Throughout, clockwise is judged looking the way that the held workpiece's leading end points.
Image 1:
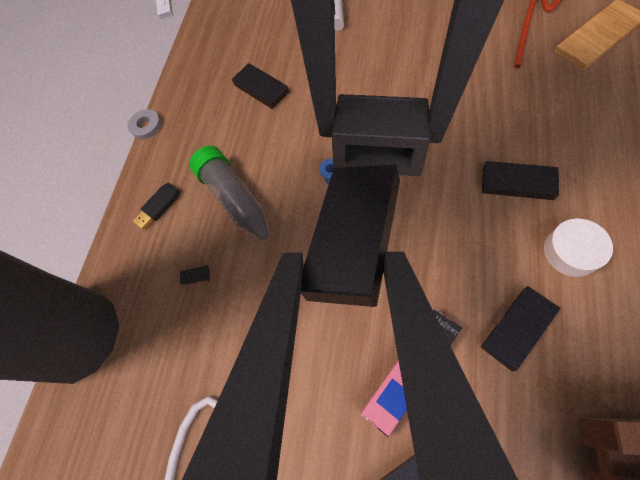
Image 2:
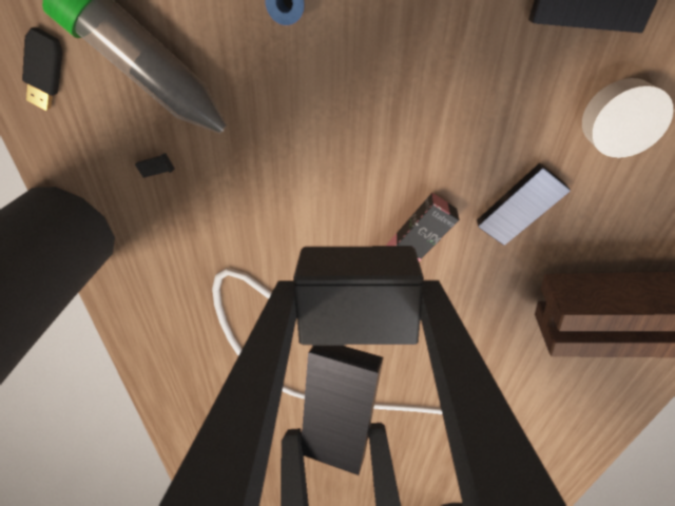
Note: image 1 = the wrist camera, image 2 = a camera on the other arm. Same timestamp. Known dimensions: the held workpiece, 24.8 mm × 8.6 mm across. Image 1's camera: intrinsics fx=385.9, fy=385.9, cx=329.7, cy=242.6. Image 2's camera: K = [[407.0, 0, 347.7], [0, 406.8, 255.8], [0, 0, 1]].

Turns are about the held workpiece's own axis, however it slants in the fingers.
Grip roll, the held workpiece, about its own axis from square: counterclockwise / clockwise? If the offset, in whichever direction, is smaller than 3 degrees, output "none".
counterclockwise
